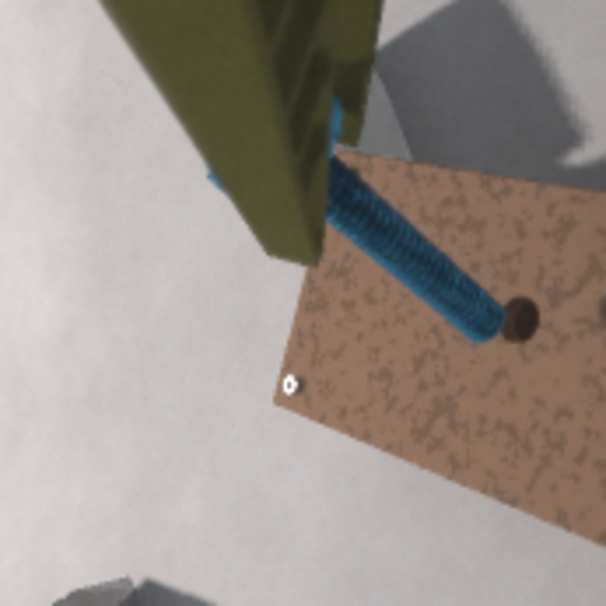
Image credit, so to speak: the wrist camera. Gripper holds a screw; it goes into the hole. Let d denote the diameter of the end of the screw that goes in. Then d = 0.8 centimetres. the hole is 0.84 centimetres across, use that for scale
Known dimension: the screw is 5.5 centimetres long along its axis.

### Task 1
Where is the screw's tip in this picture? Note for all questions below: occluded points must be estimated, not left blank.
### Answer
(487,323)
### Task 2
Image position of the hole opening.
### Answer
(518,319)
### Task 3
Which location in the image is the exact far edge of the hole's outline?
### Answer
(499,315)
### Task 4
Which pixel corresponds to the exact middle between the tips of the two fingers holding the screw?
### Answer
(316,190)
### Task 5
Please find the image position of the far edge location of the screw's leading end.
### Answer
(470,320)
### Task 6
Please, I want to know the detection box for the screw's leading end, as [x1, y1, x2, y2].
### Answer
[468, 303, 506, 344]
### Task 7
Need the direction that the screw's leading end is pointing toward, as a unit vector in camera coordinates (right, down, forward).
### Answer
[0.63, 0.41, 0.66]
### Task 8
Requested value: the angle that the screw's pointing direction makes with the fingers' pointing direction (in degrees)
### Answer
44
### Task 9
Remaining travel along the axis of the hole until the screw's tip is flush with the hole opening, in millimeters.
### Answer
10 mm
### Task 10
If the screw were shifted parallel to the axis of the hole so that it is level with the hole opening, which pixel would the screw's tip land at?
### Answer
(519,331)
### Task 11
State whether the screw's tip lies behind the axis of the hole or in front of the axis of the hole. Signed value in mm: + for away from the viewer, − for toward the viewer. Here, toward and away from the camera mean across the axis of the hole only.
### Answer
-1
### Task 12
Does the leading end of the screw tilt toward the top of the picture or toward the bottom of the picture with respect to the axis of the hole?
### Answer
down
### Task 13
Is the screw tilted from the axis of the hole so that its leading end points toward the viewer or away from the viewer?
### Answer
toward
